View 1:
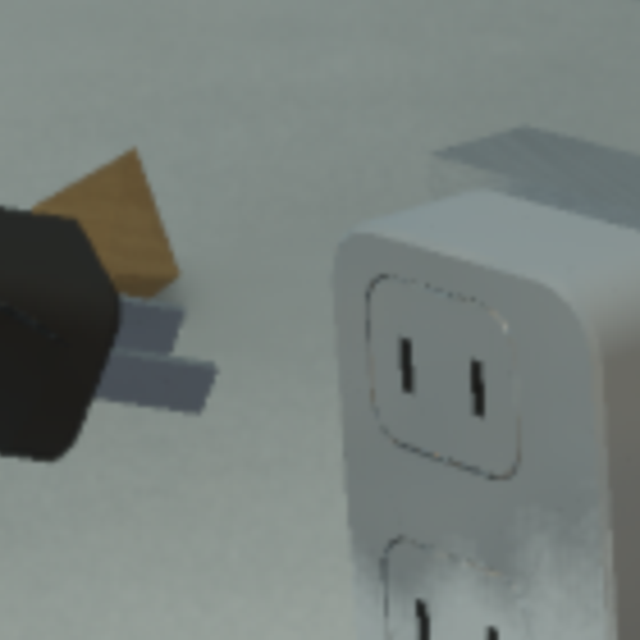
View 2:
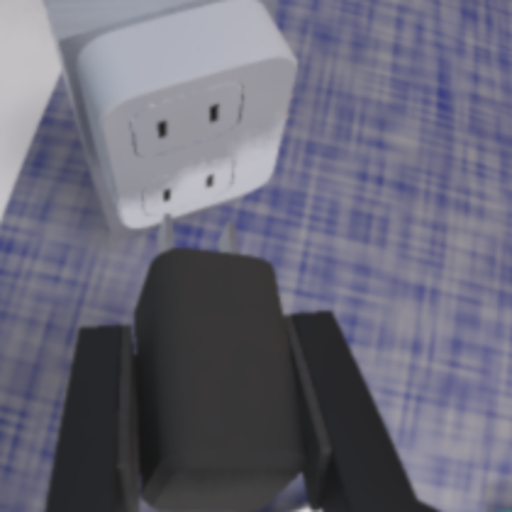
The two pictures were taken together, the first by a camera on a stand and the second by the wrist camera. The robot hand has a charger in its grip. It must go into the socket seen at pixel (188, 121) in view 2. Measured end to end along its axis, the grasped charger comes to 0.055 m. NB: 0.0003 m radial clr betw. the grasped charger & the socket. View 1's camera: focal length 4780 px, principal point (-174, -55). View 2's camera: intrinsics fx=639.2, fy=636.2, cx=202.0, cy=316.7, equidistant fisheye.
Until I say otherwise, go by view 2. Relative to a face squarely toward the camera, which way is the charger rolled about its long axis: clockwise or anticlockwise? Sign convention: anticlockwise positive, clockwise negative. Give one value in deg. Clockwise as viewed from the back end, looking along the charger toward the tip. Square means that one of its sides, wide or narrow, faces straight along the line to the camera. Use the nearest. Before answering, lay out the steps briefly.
Across its tip, its midline runs from (160, 223) to (229, 232)
Square to the camera, that would run from (160, 231) to (231, 223)
So it's rolled about 19° clockwise
Final answer: -19

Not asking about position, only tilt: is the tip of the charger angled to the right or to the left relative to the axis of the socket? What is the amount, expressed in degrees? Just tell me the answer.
right, 12°

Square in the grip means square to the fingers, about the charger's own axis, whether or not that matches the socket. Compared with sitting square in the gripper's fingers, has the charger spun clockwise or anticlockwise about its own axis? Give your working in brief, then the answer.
Across its tip, its midline runs from (160, 223) to (229, 232)
Square in the fingers, that would run from (159, 229) to (231, 225)
So it's rolled about 16° clockwise
Final answer: clockwise

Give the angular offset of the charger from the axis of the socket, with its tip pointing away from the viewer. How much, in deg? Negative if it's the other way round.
22

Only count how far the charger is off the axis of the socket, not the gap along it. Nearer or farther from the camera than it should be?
nearer

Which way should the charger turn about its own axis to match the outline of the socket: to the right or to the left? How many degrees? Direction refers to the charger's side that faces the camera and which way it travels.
left, 19°

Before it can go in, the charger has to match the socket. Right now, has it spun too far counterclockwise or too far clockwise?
clockwise

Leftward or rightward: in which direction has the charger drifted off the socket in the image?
Leftward

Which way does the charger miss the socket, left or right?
left
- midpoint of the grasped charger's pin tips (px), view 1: (194, 359)
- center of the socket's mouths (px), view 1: (441, 376)
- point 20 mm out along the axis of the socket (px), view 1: (311, 419)
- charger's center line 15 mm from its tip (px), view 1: (76, 341)
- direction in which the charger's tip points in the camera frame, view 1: [0.93, 0.17, 0.33]
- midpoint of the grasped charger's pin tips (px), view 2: (195, 227)
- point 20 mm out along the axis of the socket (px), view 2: (220, 192)
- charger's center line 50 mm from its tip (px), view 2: (220, 463)
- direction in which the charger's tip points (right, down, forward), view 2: [-0.08, -0.82, 0.57]
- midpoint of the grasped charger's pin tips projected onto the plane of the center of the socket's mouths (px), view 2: (147, 115)
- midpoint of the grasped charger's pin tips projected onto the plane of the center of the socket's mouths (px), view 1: (385, 300)

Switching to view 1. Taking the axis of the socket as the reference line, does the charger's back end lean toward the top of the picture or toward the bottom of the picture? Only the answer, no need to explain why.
up
